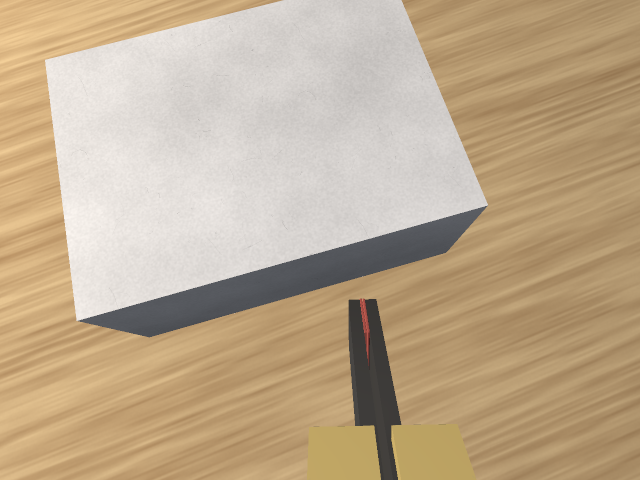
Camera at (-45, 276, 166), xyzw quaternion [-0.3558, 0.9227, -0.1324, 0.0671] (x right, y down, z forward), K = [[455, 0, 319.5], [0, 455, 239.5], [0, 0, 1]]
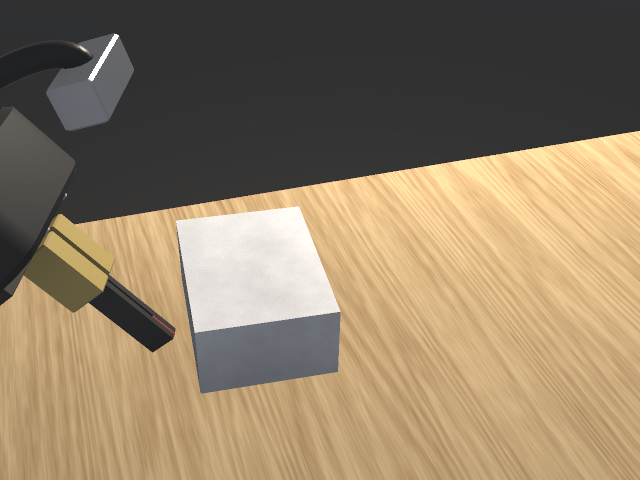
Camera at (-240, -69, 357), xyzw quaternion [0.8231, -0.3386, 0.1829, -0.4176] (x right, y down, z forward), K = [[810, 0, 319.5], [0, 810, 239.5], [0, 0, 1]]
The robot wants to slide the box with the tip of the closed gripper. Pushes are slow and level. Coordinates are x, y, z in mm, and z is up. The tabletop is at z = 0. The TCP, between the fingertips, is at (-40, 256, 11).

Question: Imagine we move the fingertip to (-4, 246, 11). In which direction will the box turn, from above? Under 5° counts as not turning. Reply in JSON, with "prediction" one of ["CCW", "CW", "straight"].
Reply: {"prediction": "straight"}
